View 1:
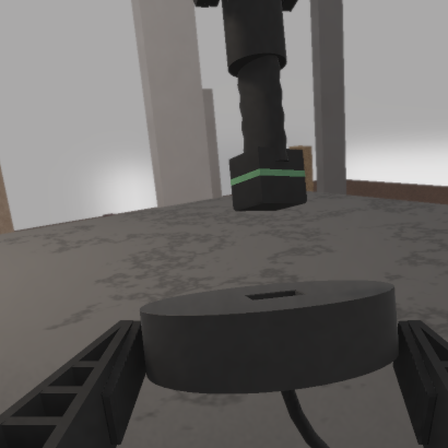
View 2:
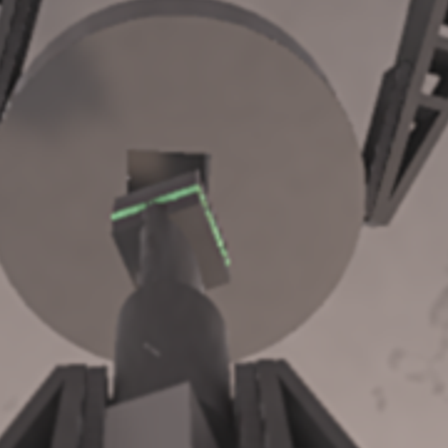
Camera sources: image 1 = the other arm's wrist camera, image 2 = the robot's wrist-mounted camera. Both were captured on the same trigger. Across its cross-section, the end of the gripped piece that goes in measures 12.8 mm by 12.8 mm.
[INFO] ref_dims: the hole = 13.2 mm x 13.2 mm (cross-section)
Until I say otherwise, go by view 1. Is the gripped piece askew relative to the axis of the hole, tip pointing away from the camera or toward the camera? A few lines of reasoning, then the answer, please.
Tip at [270, 207]
30 mm back along its center line: [258, 81]
If it were straight, that would be at [258, 79]
The difference has a component of 2.3 px away from the camera
At about 1.27 px/mm, that's 2.3 / 1.27 = 1.8 mm
Its back end leans asin(1.8 / 30) = 3° that way, so its tip points toward the camera
Answer: toward

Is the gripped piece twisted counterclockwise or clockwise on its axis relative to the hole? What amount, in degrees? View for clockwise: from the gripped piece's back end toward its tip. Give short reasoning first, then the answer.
Across its tip, its midline runs from [248, 207] to [290, 207]
Matched to the hole, that would run from [245, 209] to [294, 205]
So it's rolled about 24° counterclockwise
Answer: counterclockwise, 24 degrees

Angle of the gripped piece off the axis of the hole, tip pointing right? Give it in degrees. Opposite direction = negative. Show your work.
Tip at [270, 207]
30 mm back along its center line: [258, 81]
If it were straight, that would be at [258, 79]
The difference has a component of 0.3 px left
At about 4.22 px/mm, that's 0.3 / 4.22 = 0.1 mm
Its back end leans asin(0.1 / 30) = 0° that way
Answer: 0

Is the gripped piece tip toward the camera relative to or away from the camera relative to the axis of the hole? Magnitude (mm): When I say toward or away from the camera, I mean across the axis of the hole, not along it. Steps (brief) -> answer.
View 1: tip at [270, 207], hole at [275, 294]
View 2: tip at [171, 220], hole at [167, 190]
Let g be the gap along the axis, d the offset away from view 1's camera, and s the offset to the right in view 1
s ≈ 0.5 mm
In view 1 it looks 20.9 mm out along the axis: 0.99 g + 0.1 d = 20.9
In view 2 it looks 4.4 mm out along the axis: 0.35 g + 0.9 d - 0.27 s = 4.4
Solving: g = 21.4 mm, d = -3.3 mm
Answer: toward, 3.3 mm
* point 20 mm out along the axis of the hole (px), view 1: [268, 214]
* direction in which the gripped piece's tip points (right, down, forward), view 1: [0.09, 1.00, 0.02]
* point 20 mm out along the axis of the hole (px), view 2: [168, 236]
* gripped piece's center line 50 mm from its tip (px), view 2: [173, 411]
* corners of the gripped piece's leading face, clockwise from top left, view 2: [117, 198], [195, 170], [223, 241], [147, 267]
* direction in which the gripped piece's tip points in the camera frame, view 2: [-0.03, -0.46, 0.89]
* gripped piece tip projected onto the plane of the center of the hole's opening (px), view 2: [168, 171]
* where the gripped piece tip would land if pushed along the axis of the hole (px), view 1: [277, 295]
